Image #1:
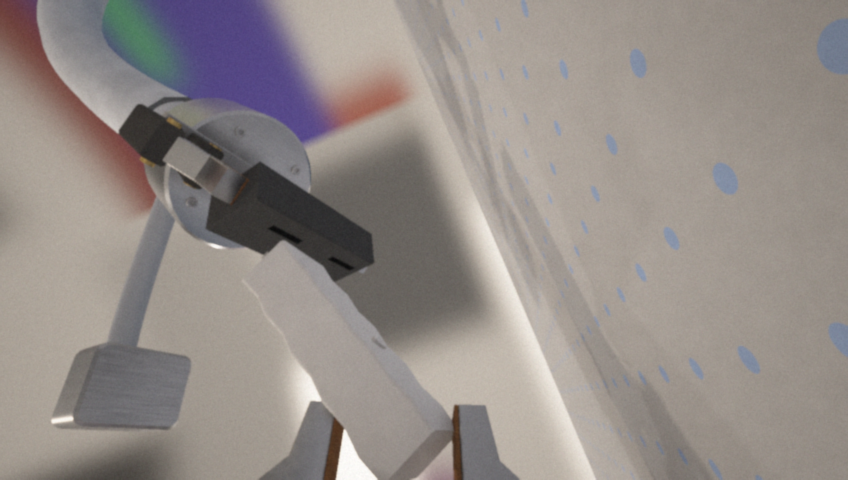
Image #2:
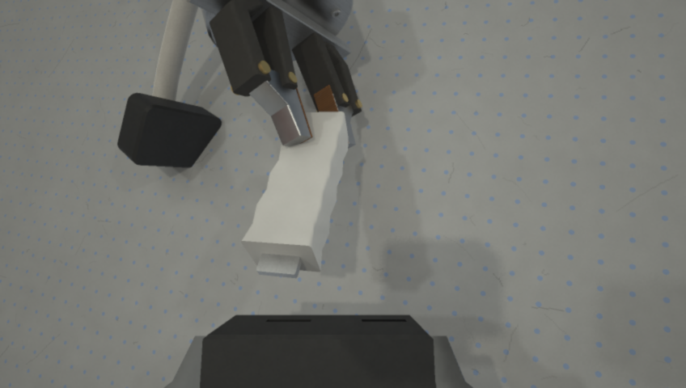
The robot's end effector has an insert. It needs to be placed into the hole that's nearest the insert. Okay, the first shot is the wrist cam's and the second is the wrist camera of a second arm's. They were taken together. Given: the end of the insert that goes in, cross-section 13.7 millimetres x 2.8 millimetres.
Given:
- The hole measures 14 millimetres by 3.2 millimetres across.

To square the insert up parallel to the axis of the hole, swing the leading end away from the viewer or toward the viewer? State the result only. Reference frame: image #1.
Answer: Toward

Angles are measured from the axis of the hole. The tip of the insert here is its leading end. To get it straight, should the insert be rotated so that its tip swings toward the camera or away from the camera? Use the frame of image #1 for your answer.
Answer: Toward the camera

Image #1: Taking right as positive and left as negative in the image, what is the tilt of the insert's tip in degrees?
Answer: -27°

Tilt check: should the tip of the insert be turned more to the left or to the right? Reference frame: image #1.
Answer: right

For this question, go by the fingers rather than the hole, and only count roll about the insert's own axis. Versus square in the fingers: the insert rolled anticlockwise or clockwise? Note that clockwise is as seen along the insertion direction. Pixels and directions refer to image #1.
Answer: Anticlockwise

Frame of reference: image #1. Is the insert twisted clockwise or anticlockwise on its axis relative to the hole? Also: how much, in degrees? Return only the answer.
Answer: 11° clockwise

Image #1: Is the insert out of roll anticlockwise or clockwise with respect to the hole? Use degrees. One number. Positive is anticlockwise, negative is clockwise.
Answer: -11

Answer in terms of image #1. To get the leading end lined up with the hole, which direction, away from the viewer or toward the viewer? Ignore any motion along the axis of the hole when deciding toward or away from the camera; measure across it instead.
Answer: Away

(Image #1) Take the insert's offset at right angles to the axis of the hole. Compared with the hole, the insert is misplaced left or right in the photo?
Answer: Left

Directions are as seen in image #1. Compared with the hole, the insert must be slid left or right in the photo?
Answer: Right

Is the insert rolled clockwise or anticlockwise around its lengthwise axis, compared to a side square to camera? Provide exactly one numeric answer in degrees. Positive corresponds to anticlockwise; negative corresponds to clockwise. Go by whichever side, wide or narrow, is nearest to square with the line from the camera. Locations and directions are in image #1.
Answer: +15
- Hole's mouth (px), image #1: (285, 234)
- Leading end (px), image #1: (277, 261)
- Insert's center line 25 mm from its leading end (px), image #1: (314, 311)
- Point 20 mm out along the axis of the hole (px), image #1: (283, 283)
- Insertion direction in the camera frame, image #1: [-0.15, -0.83, 0.54]
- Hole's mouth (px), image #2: (288, 320)
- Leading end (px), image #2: (276, 274)
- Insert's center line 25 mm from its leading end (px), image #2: (295, 213)
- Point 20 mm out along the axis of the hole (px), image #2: (290, 255)
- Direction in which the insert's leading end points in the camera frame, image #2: [-0.17, 0.76, -0.63]
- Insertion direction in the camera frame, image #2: [0.00, 0.99, -0.15]
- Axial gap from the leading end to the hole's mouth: 14.0 mm
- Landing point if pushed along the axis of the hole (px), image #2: (275, 319)
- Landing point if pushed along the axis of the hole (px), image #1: (278, 227)
